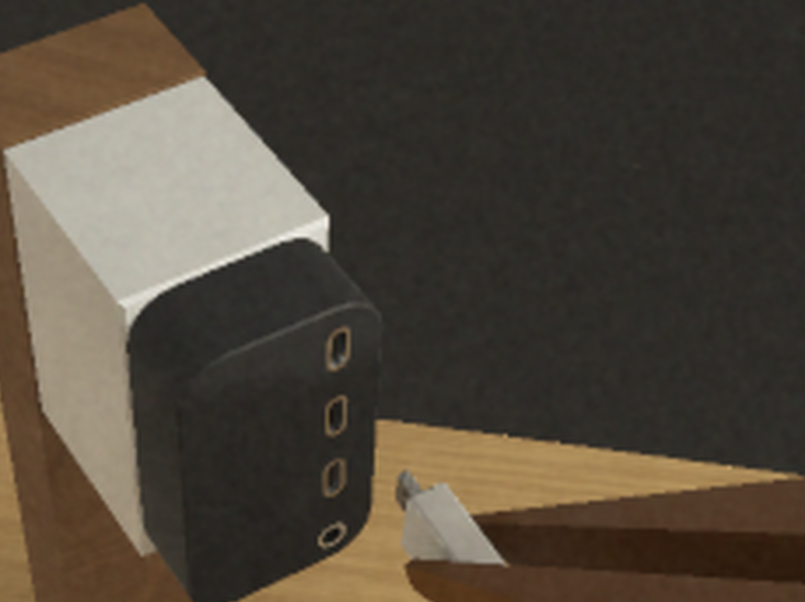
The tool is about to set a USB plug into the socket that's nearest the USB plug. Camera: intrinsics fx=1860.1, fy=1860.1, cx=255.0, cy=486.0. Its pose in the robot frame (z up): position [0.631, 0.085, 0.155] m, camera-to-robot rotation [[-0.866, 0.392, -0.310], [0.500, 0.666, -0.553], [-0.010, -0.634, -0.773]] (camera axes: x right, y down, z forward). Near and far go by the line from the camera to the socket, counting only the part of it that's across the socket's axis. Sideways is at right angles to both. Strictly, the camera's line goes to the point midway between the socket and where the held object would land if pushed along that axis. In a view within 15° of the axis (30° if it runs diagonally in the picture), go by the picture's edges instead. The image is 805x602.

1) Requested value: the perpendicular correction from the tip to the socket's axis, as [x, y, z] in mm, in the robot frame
[0.2, 0.0, -2.6]
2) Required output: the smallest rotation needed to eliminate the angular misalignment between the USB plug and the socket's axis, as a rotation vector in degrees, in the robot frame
[4, 0, 1]
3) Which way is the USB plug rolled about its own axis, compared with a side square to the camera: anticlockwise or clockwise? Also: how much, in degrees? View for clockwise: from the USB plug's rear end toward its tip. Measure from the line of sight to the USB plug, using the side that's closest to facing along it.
Can't tell exactly from this view: probably between 46 deg clockwise and 12 deg clockwise. A closer look or another angle would help.
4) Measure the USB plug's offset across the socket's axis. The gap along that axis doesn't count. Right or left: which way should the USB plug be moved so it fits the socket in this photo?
left
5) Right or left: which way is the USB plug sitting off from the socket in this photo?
right
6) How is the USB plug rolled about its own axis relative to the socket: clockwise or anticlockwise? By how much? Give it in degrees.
Hard to tell from this view: probably between 27 deg clockwise and 7 deg anticlockwise. A closer look or another angle would help.
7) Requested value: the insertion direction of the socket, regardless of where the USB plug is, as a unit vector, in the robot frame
[0.00, -1.00, 0.00]
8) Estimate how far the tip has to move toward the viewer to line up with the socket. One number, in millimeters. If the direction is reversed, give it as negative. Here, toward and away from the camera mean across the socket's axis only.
-2
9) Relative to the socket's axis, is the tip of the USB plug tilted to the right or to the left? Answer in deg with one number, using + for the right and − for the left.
3
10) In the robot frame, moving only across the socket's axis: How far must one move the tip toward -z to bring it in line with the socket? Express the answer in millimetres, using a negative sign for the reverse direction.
3
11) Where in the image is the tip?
[401, 484]
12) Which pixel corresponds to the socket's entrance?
[336, 416]
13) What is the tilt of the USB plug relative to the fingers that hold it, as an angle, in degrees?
38 deg
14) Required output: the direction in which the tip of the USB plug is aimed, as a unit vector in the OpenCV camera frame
[-0.48, -0.72, 0.51]
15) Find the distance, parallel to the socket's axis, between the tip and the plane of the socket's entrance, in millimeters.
22 mm
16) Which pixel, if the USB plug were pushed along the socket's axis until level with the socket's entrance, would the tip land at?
[337, 406]
